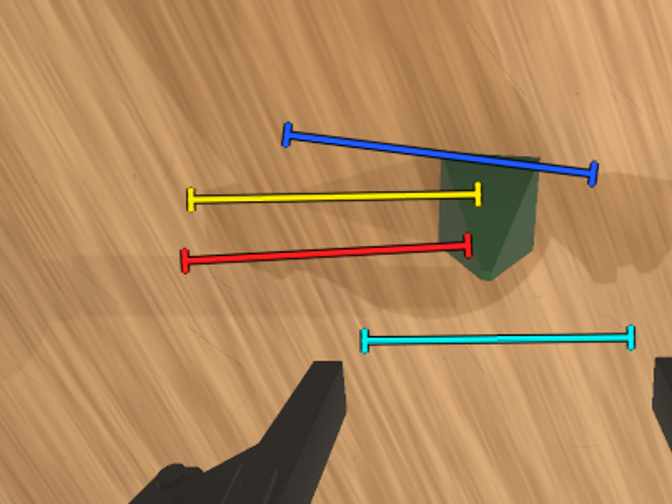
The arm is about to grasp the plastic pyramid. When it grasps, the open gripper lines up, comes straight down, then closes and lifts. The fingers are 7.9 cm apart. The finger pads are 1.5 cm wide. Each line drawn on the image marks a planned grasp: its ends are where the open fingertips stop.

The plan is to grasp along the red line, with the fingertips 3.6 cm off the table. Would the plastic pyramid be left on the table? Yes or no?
Yes
